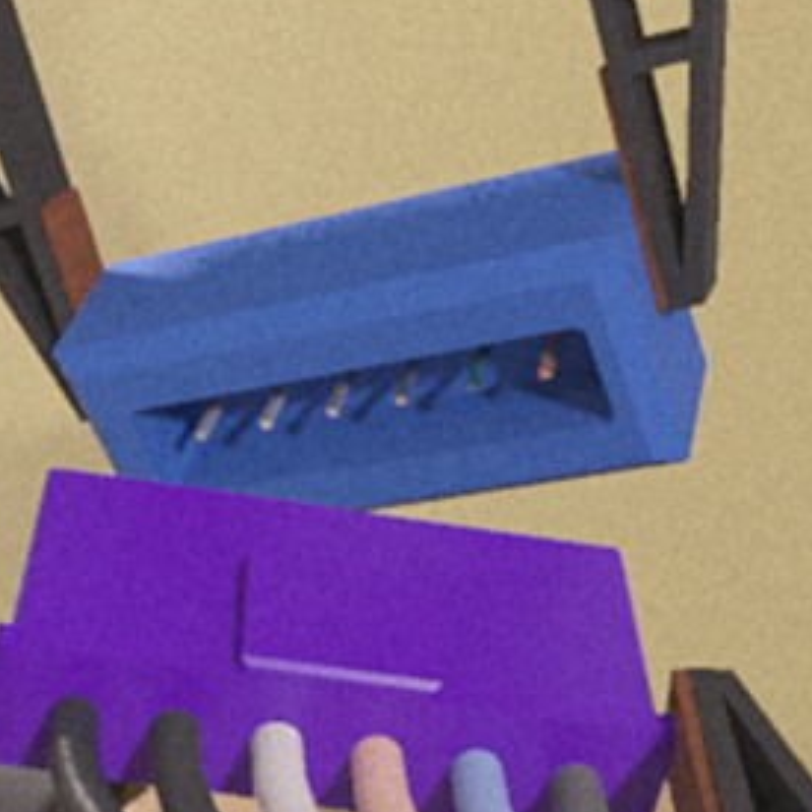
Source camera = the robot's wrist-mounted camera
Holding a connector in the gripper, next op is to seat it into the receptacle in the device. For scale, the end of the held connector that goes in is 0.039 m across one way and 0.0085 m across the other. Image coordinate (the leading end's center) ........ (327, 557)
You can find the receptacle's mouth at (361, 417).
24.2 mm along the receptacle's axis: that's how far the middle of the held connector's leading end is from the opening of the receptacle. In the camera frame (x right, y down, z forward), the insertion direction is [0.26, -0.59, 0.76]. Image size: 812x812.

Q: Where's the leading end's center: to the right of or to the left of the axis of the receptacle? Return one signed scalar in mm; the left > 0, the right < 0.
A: -2
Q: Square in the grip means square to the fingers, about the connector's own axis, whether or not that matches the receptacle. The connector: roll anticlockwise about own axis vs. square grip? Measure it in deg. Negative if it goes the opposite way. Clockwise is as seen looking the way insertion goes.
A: -8
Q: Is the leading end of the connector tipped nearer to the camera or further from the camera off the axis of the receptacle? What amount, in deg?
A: 10° further
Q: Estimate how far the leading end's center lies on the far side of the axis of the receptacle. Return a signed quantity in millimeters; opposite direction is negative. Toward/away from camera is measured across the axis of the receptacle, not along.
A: -7
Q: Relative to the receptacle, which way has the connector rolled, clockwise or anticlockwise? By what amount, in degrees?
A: 30° clockwise
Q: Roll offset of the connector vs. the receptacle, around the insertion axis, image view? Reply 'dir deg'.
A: cw 30
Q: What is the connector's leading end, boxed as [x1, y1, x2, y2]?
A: [35, 463, 624, 646]
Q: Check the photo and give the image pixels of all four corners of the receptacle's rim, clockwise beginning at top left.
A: (124, 412), (583, 325), (617, 422), (167, 497)
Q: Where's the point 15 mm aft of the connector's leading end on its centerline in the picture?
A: (326, 693)
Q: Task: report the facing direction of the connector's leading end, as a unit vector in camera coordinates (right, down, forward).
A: [0.02, -0.52, 0.85]
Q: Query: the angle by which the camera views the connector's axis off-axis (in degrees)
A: 34
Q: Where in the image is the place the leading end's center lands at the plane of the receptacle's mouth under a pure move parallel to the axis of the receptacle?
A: (405, 361)
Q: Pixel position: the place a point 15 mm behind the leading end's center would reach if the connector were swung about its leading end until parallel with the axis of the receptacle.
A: (268, 707)
